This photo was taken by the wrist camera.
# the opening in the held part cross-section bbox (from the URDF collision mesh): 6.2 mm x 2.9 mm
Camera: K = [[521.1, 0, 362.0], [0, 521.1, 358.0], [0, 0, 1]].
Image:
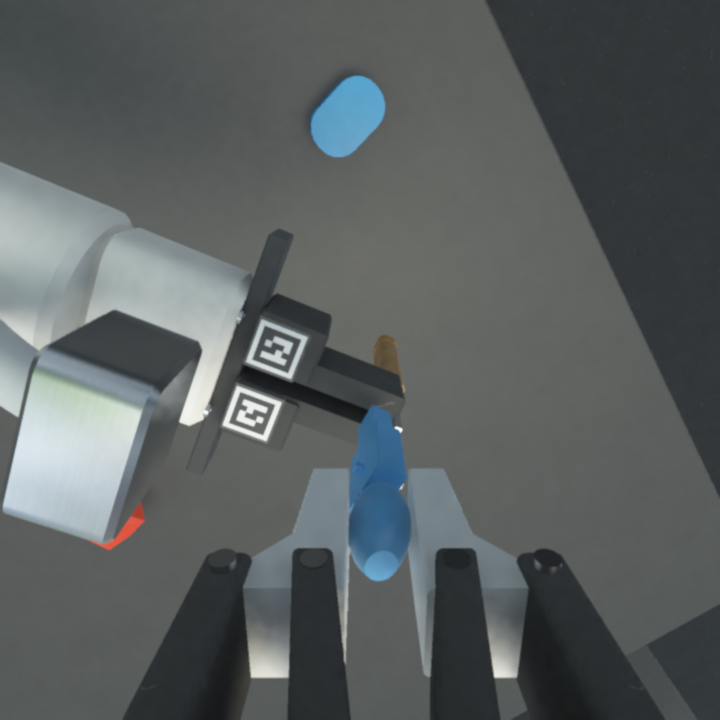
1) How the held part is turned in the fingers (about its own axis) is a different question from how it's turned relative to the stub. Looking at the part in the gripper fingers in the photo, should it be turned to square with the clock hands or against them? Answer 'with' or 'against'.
against
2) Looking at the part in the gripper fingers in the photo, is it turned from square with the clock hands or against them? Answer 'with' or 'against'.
with
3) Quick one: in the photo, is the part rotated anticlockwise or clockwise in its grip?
It's rotated clockwise in its grip.
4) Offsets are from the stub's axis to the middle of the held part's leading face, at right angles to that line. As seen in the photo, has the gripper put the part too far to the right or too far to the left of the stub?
It has put it too far to the left.
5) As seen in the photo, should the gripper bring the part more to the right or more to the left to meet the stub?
It should bring it more to the right.
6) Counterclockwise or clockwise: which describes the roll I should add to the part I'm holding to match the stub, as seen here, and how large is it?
Counterclockwise, 5.3°.
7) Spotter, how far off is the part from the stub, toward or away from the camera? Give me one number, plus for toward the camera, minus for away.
+6.4 mm
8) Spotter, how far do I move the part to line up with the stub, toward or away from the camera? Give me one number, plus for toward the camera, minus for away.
-6.4 mm
